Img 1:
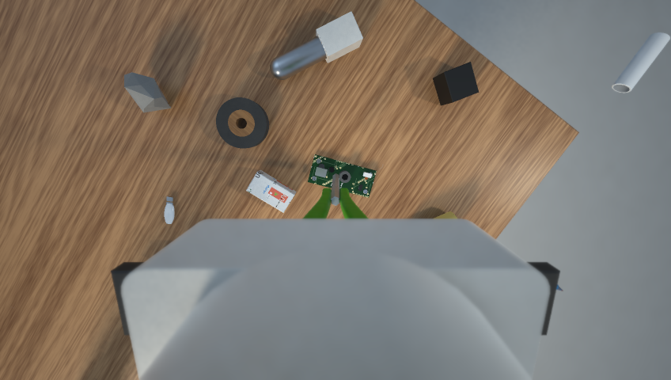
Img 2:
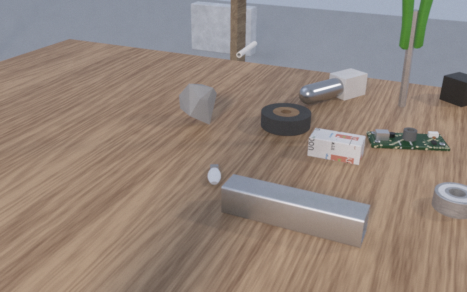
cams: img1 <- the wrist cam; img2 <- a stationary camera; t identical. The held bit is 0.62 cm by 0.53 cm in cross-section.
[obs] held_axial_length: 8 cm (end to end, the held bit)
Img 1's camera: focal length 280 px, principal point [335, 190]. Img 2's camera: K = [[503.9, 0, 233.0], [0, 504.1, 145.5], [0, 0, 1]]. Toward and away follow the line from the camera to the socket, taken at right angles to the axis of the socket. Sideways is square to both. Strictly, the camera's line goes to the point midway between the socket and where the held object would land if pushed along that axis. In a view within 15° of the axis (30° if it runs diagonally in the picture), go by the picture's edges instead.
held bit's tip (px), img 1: [336, 176]
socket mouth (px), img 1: [345, 177]
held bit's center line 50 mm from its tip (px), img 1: [335, 189]
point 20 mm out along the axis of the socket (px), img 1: [346, 180]
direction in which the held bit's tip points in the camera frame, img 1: [0.01, -0.24, 0.97]
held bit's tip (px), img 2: [401, 106]
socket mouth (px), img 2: [410, 129]
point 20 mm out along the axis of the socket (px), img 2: [414, 108]
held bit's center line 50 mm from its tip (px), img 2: [409, 48]
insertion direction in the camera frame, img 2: [-0.01, 0.90, 0.43]
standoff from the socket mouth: 20.8 mm
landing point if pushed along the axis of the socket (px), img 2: [397, 129]
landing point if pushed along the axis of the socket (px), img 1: [334, 173]
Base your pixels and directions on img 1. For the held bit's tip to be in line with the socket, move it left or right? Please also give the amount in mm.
right, 9.9 mm
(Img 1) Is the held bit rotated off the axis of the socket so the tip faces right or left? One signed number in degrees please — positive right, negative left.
3
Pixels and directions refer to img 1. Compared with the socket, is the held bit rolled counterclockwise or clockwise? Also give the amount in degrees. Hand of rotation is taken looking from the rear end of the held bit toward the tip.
Can't tell exactly from this view: probably between 8 degrees counterclockwise and 46 degrees counterclockwise. I'd look again from closer, or from another side.
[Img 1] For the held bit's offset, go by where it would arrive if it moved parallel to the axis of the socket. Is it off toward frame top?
Yes
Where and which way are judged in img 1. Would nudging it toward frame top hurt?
Yes
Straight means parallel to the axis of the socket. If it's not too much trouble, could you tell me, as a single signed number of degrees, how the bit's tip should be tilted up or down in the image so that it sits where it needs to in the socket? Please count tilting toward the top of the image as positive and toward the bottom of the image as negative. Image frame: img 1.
-3°
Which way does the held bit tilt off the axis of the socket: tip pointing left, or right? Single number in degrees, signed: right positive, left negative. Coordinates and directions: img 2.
1
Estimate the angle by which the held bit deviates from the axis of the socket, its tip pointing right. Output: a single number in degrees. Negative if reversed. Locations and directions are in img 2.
1
